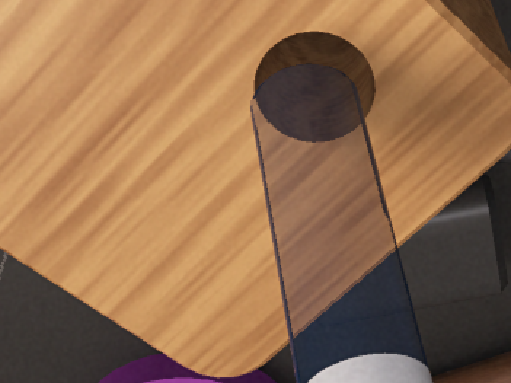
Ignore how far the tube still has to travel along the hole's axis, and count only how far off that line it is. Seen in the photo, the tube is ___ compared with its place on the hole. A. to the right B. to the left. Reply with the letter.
B
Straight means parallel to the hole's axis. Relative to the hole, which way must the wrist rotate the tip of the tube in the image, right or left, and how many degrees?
Right, 8 degrees
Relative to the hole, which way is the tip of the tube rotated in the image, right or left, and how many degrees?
Left, 8 degrees
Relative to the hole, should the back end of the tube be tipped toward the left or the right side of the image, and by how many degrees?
Toward the left side, 8 degrees
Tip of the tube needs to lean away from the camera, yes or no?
Yes
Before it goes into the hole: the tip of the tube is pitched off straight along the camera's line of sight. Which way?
Toward the lens
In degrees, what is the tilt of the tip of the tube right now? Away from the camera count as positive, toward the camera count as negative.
-18°
